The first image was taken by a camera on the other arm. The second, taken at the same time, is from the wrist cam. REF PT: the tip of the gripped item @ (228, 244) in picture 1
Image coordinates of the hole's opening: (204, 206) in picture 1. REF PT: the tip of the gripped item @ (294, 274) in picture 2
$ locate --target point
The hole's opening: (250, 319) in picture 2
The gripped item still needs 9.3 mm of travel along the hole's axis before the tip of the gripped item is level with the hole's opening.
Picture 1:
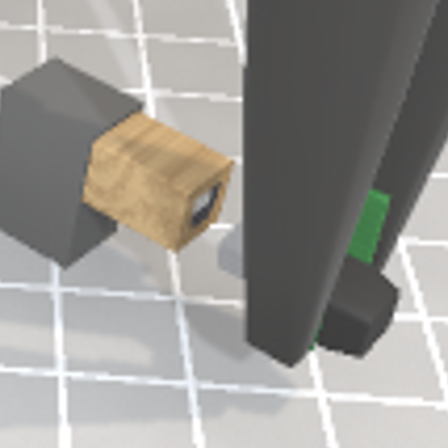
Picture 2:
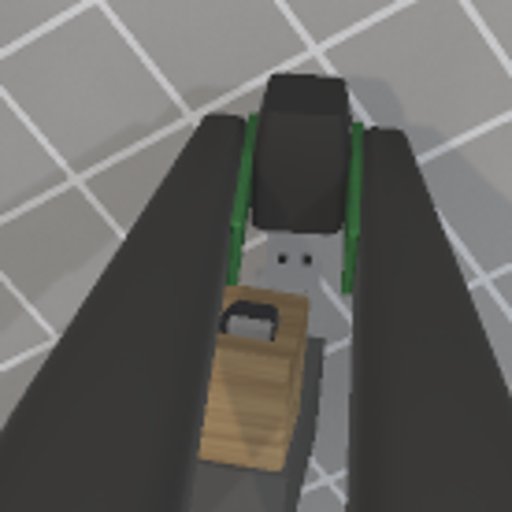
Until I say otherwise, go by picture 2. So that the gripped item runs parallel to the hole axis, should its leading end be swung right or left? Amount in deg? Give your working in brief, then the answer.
Leading end at (294, 274)
30 mm back along its center line: (305, 100)
If it were straight, that would be at (309, 100)
The difference has a component of 3.2 px left
At about 7.31 px/mm, that's 3.2 / 7.31 = 0.4 mm
Its tail end leans asin(0.4 / 30) = 1° that way, so its leading end points right
So: Left, 1°
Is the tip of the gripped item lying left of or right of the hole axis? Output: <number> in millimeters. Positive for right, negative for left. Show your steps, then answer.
Leading end at (294, 274), hole at (250, 319)
Gap along the axis ≈ 9.3 mm
Pushed straight in, it lands at (289, 324)
Its miss has a component of 39.2 px right
Scale that way ≈ 6.71 px/mm
Offset = 39.2 / 6.71 = 5.8 mm
So: 5.8
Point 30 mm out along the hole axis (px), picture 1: (343, 282)
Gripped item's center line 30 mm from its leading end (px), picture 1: (374, 321)
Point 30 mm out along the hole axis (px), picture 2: (262, 151)
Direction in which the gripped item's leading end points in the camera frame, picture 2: [-0.10, 0.89, 0.45]
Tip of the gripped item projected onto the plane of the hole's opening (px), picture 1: (186, 221)
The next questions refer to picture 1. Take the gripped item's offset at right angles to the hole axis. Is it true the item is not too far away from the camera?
Yes
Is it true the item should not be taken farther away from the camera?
No
